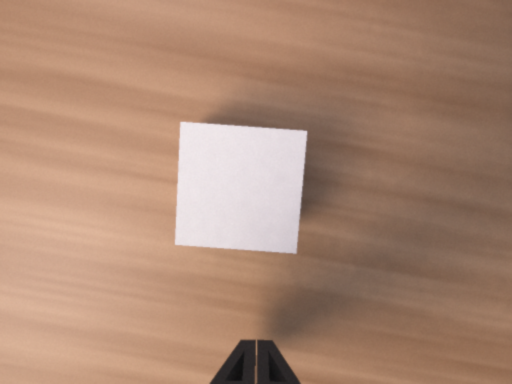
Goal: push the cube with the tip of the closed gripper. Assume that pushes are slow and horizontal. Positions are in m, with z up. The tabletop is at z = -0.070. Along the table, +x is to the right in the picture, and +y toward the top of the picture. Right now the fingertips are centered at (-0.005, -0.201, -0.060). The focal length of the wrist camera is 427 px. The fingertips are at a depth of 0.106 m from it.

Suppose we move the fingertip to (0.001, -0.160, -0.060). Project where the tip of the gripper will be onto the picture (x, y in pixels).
(280, 196)

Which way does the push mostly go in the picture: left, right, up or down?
up

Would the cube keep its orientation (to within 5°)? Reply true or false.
false
